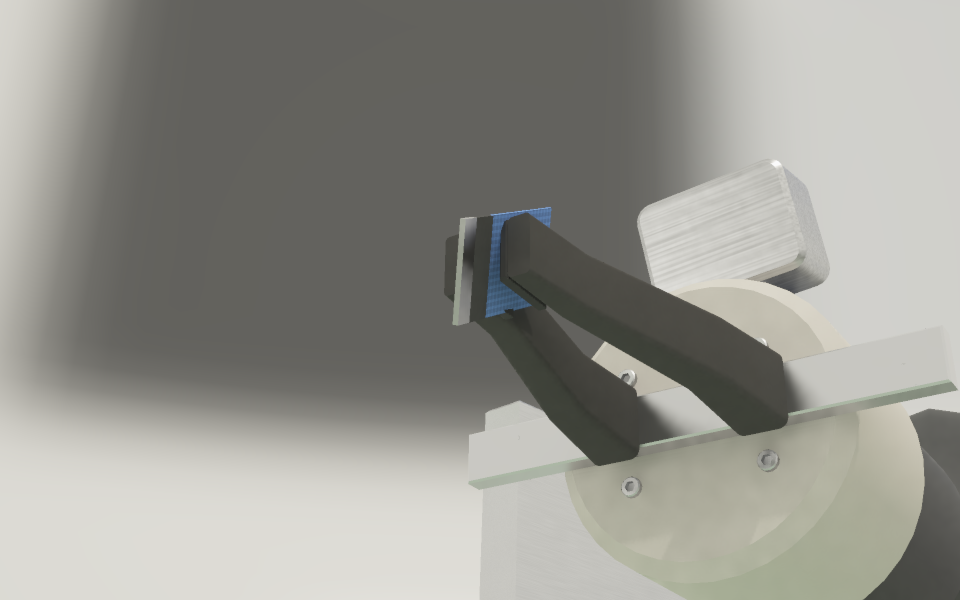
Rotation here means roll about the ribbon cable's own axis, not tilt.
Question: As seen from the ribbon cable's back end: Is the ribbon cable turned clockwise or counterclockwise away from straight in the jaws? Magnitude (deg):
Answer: Counterclockwise, 22.8°

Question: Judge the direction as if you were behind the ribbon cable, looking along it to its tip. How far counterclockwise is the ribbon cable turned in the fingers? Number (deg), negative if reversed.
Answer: 22.8

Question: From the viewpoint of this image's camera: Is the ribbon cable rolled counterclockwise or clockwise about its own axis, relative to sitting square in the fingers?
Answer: Clockwise

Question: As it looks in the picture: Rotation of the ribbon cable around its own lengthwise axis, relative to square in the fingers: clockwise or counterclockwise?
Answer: Clockwise
